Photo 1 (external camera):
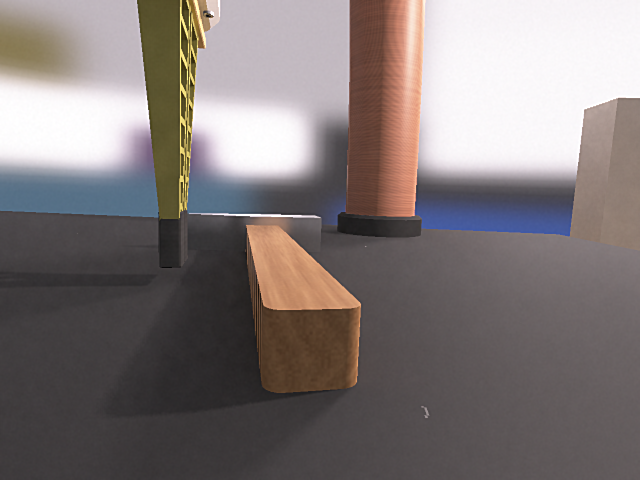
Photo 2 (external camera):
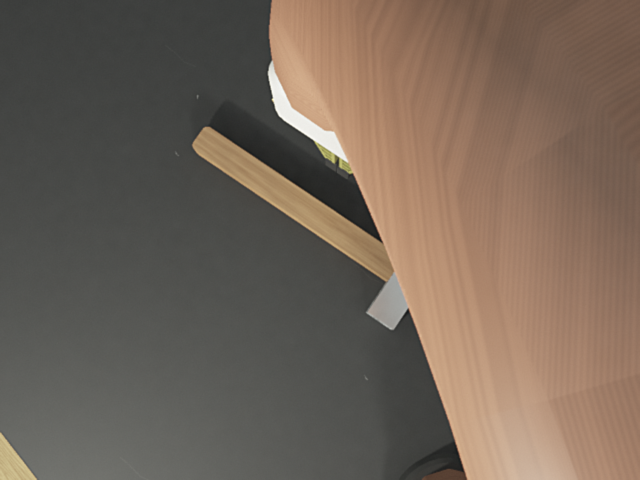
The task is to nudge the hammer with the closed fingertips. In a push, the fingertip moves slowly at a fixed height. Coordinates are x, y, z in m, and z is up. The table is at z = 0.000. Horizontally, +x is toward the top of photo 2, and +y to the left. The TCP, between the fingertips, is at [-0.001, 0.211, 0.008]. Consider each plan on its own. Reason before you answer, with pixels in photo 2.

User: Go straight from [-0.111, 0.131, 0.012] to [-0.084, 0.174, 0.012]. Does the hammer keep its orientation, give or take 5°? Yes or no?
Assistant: Center of mass: [392, 272]
Path: [442, 304] to [386, 269]
The line of the push goes through the center of mass.
That leaves almost no lever to turn it.
Answer: Yes

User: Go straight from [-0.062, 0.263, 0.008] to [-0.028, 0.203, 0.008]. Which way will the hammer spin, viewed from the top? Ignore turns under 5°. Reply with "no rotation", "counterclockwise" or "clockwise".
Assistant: Center of mass: [392, 272]
Path: [275, 242] to [349, 200]
Looking along the push, its line passes 0.067 m left of the center of mass.
Pushing on the left turns it clockwise.
Answer: clockwise

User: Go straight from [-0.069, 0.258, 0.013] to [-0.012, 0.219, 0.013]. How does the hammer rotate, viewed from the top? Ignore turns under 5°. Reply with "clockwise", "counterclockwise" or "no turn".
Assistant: Center of mass: [392, 272]
Path: [280, 251] to [330, 179]
Looking along the push, its line passes 0.083 m left of the center of mass.
Pushing on the left turns it clockwise.
Answer: clockwise
